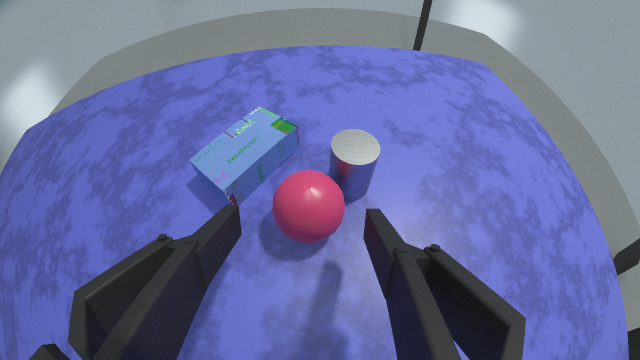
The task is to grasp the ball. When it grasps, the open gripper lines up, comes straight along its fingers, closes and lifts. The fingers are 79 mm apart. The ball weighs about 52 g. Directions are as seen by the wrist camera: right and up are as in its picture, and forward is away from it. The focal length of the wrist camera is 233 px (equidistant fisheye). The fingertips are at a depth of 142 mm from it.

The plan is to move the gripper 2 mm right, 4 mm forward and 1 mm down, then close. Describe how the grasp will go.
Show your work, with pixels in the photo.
Open fingertips: (244, 220) and (365, 224)
Their height above the table: 47 mm
Way in: clear.
Between the pads: nothing. They close 2 mm short of it.
Answer: The fingers miss it, and close on air.

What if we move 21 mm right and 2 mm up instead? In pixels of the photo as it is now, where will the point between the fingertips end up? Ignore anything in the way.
(335, 220)

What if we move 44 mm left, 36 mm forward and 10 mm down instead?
(250, 226)

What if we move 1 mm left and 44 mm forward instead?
(305, 213)

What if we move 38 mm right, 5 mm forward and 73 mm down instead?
(356, 317)
